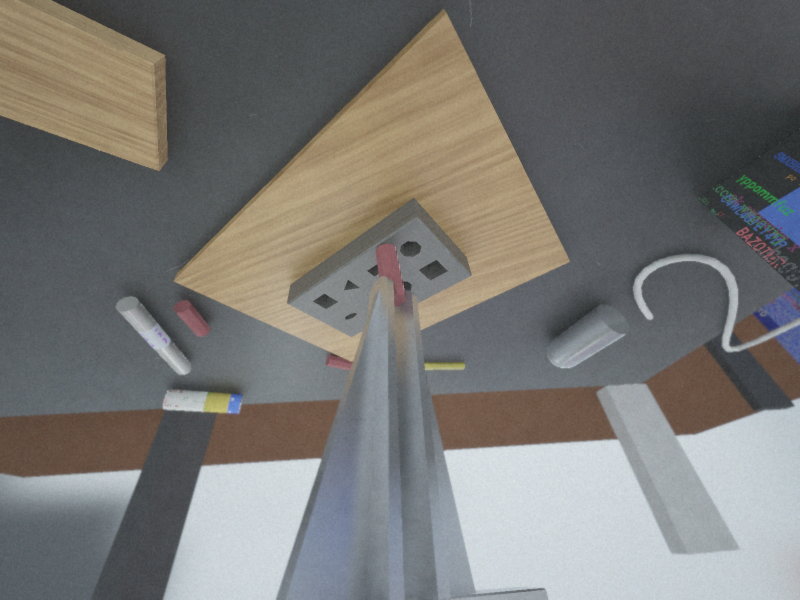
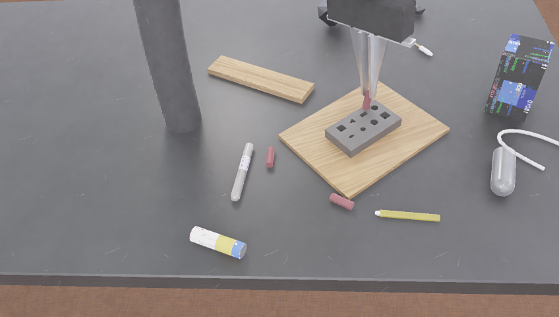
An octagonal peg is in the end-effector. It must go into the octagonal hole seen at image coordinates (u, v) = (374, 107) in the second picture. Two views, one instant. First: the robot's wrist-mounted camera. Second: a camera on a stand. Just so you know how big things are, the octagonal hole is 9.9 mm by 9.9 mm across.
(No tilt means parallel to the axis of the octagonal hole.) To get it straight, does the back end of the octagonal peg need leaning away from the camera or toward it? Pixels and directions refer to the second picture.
Away from the camera
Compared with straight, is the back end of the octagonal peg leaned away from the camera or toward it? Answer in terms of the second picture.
Toward the camera
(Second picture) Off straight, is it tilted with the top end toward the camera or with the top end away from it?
Top toward
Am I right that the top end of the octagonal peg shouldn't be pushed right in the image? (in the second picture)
Yes
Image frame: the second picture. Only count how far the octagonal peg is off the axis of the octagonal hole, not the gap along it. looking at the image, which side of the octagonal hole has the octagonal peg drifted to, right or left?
left
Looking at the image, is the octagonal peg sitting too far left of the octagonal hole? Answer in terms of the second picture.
Yes
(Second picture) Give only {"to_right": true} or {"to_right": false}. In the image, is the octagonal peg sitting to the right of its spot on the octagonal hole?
{"to_right": false}
